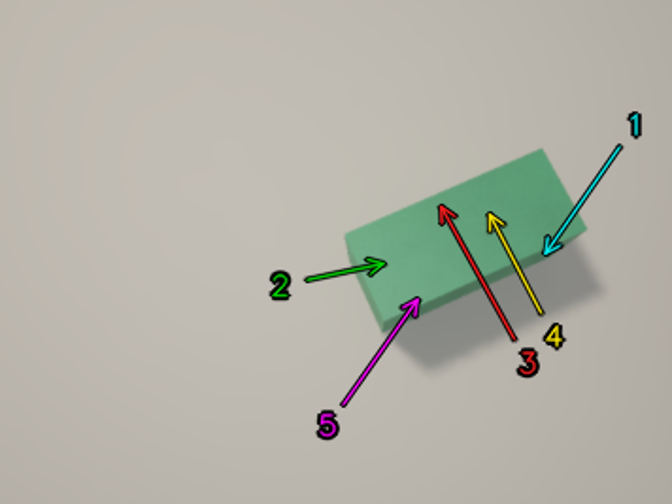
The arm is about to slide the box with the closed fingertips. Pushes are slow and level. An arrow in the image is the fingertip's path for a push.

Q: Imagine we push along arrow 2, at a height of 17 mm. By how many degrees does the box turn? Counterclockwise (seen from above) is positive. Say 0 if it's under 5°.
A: 0
